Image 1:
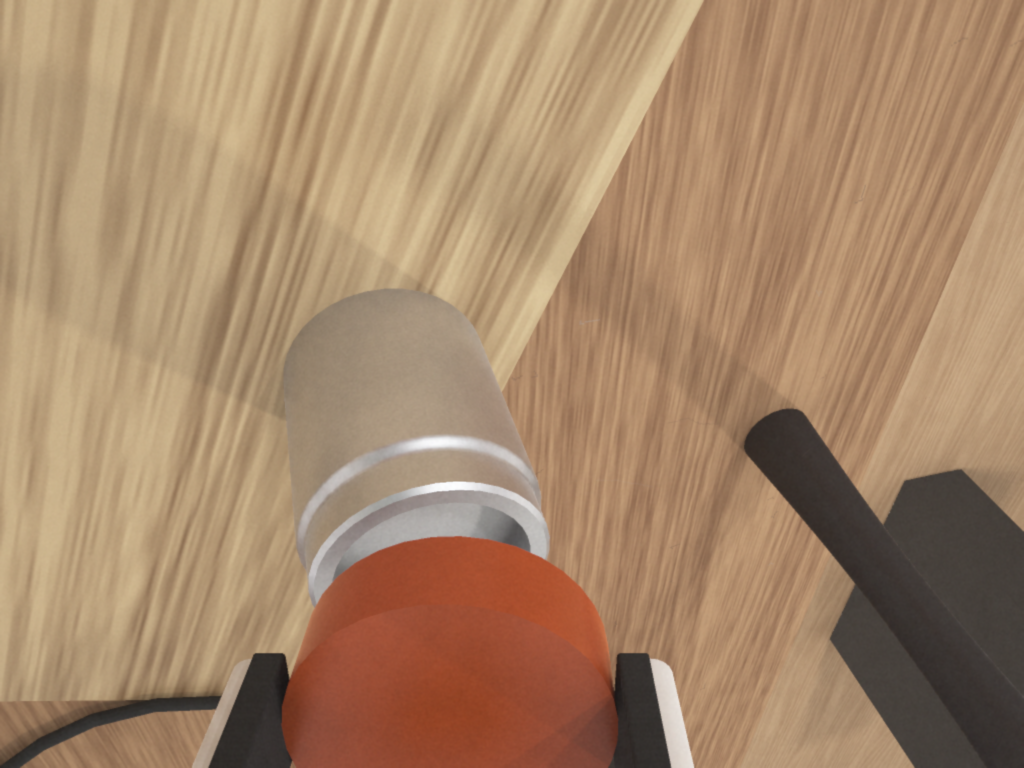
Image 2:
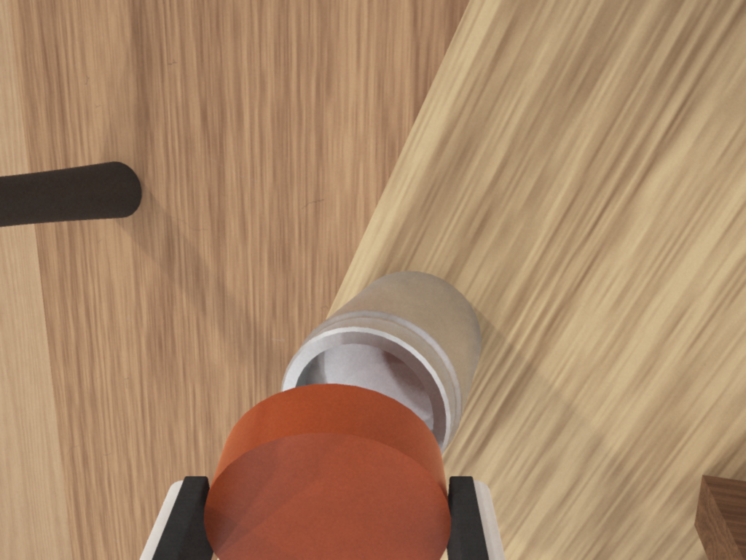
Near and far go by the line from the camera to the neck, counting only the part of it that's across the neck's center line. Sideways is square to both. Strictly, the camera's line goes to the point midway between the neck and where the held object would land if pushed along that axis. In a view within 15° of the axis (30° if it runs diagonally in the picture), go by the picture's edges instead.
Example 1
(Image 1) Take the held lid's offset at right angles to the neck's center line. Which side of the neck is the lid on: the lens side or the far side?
the lens side

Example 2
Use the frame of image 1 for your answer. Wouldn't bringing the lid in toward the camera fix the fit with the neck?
No

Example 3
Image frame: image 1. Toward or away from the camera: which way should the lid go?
Away from the camera

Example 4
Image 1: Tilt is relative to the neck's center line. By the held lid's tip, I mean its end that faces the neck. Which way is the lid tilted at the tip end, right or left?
Right

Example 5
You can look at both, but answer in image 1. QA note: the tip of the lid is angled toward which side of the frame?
Right

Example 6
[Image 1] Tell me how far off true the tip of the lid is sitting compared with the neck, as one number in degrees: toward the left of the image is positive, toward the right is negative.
-14°

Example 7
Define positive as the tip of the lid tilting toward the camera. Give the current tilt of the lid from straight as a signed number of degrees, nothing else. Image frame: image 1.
-15

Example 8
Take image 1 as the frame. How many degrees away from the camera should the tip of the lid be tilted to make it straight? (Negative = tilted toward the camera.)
-15°

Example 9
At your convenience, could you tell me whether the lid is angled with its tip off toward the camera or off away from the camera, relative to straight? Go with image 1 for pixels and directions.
Away
